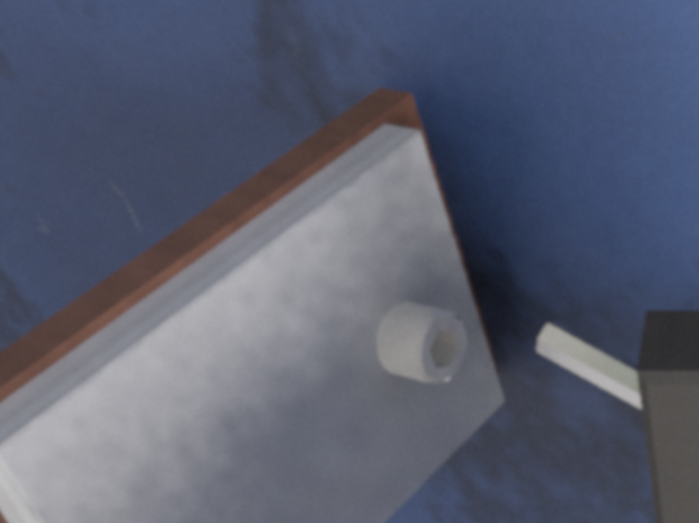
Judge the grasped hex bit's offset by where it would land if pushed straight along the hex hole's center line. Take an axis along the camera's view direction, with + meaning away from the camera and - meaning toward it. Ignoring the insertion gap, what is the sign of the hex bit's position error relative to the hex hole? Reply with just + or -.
+
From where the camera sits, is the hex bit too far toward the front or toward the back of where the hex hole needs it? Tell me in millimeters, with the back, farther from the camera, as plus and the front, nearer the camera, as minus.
+4.6 mm
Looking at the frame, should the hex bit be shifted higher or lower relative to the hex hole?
Lower
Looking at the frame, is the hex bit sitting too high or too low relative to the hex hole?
Too high
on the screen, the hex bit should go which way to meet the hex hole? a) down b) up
a
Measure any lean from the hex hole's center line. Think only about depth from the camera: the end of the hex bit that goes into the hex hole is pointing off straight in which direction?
Toward the camera
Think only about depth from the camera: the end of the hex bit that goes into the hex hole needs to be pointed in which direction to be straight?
Away from the camera
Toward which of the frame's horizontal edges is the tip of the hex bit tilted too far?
Toward the top edge
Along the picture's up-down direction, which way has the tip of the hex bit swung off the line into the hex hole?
Upward
